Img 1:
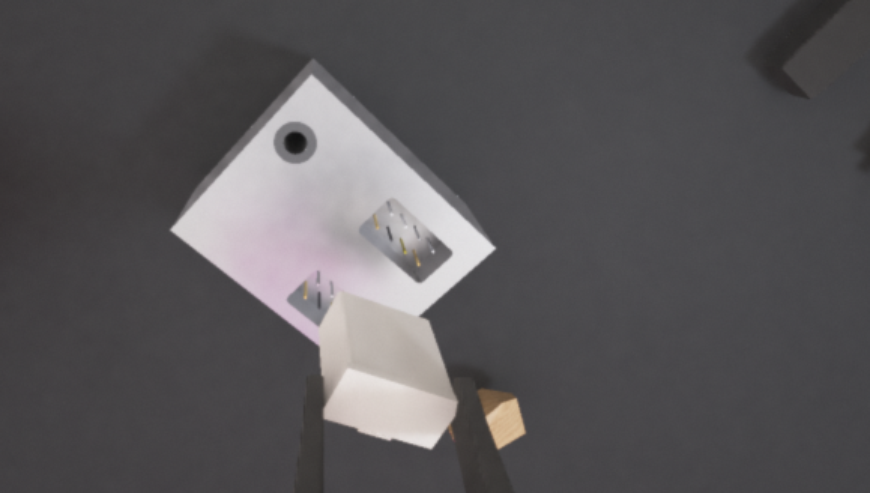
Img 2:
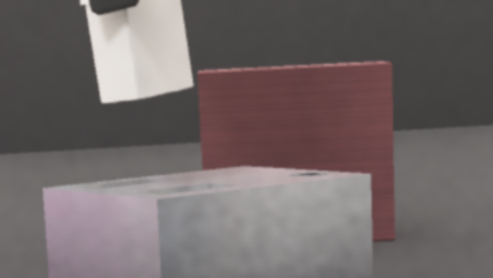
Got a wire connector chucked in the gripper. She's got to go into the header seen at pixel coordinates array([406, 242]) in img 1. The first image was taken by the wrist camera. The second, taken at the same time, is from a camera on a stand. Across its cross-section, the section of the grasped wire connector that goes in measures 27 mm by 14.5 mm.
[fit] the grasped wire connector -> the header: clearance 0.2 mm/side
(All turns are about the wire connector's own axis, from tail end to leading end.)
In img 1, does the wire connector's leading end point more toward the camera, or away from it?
Away
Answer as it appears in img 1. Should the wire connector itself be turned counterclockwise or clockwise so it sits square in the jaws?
Counterclockwise
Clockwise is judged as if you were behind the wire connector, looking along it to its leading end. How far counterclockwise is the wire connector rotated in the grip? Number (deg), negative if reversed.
-22.9
